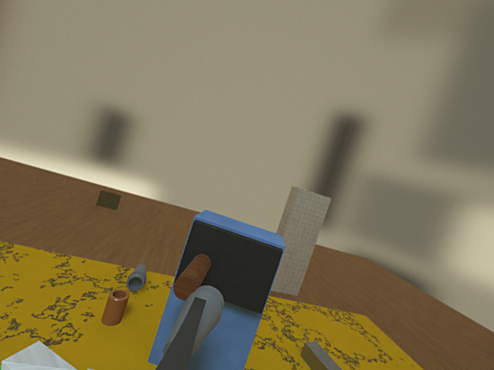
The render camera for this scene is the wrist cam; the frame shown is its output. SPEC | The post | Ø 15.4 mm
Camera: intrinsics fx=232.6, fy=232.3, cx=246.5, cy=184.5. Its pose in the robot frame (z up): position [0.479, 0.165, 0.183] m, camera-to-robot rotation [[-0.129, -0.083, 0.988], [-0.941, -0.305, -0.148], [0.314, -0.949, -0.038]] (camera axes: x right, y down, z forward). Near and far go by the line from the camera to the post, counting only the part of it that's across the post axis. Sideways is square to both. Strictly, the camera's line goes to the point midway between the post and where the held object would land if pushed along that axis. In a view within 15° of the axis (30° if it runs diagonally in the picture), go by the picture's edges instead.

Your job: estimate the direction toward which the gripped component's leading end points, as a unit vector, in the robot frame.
[0.95, -0.30, 0.07]
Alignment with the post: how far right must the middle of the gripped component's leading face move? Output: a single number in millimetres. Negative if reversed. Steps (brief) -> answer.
Leading end at (208, 301), post at (185, 288)
Gap along the axis ≈ 4.2 mm
Pushed straight on, it lands at (209, 298)
Its miss has a component of 26.0 px right
Scale that way ≈ 1.58 px/mm
Offset = 26.0 / 1.58 = 16.5 mm
=> -16.5
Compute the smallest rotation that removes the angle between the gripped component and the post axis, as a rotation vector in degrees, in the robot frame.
[1, 4, 7]
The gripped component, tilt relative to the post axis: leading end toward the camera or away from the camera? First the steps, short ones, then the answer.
If it were straight, the gripped component would be seen about 30° from end-on
It's seen about 35° from end-on
Its rear end leans 35 - 30 = 5° away from the camera, so its leading end points toward the camera
=> Toward
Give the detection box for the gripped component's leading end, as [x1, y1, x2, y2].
[192, 285, 224, 317]
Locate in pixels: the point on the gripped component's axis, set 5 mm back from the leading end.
(205, 306)
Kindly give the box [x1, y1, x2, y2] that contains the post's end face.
[173, 276, 197, 300]
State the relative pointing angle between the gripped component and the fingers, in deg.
11 deg
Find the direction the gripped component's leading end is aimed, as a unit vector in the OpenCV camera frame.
[0.18, -0.06, 0.98]
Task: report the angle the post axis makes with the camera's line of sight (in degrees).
30 deg
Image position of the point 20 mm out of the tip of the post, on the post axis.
(173, 305)
